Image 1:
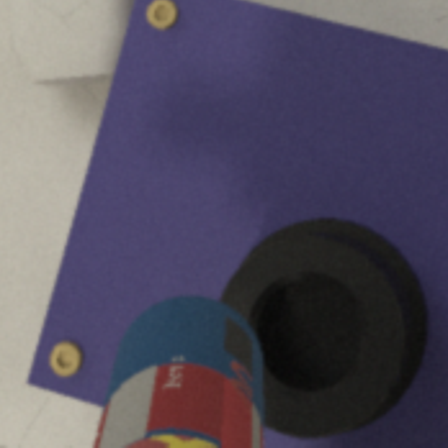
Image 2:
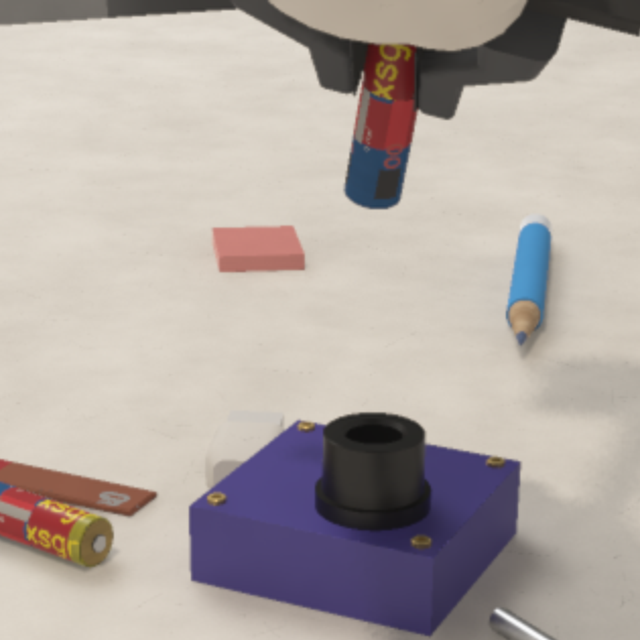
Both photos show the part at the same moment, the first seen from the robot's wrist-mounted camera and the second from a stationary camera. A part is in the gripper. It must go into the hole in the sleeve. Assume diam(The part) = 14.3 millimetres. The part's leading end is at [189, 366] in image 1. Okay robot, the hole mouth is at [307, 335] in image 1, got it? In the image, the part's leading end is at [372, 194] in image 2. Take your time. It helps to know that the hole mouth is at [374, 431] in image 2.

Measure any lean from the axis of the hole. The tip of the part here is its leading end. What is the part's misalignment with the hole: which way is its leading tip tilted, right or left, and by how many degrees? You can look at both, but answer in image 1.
Left, 10 degrees
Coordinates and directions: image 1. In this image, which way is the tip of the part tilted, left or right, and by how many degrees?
Left, 10 degrees
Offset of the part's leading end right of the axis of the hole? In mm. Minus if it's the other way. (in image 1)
-2
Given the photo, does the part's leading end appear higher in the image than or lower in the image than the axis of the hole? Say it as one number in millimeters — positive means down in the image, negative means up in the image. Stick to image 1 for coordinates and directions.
-3
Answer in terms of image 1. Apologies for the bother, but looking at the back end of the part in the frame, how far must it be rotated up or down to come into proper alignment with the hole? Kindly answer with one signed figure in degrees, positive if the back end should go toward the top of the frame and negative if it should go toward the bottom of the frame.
+15°
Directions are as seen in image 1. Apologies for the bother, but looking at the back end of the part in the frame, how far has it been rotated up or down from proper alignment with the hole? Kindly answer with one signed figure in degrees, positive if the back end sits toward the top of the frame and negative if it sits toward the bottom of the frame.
-15°
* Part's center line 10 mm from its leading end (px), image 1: [183, 411]
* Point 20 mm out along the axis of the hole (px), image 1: [283, 352]
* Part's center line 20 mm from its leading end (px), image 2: [385, 123]
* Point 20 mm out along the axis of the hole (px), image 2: [375, 358]
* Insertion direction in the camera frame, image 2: [-0.01, 0.91, 0.42]
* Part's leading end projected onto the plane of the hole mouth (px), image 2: [367, 425]
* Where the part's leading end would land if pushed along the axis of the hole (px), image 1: [291, 311]
